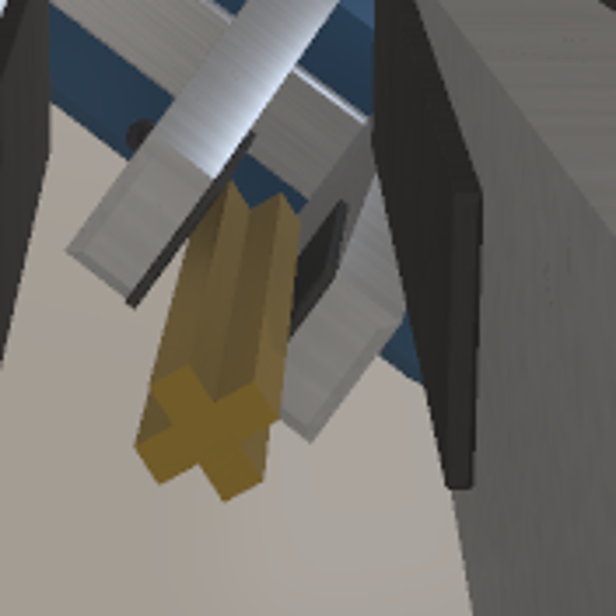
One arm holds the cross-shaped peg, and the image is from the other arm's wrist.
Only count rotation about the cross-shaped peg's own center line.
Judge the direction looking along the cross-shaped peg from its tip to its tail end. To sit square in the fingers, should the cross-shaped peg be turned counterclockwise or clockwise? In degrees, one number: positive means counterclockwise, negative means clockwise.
23
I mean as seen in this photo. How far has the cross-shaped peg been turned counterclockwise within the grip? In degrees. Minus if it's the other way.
-23
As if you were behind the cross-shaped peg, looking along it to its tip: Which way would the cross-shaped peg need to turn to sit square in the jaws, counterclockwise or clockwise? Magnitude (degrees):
Clockwise, 23°
